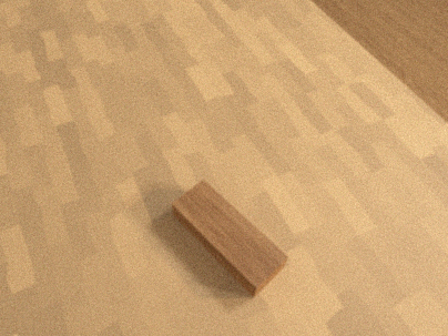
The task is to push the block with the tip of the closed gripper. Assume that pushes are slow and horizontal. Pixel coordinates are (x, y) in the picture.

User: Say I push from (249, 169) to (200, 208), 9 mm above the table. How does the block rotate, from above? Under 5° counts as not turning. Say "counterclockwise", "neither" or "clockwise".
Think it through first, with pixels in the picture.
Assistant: In the picture, it goes mostly left.
The center of mass is at (226, 234).
The push's line passes above the center of mass.
Pushing left, above the center of mass, turns it counterclockwise.
Answer: counterclockwise
